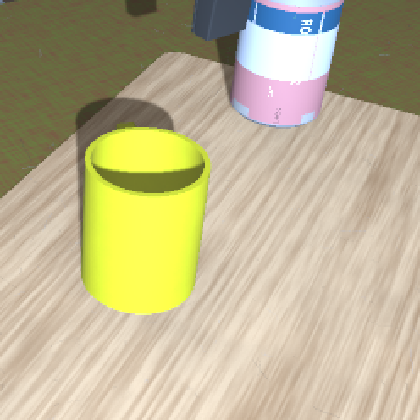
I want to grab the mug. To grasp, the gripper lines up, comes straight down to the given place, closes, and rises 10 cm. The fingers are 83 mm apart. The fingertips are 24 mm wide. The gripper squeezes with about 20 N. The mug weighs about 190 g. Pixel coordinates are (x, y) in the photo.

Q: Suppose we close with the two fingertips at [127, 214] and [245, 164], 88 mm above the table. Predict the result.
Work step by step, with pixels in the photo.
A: Way in: clear.
Between the pads: nothing. They close 2 mm short of it.
Answer: The fingers miss it, and close on air.
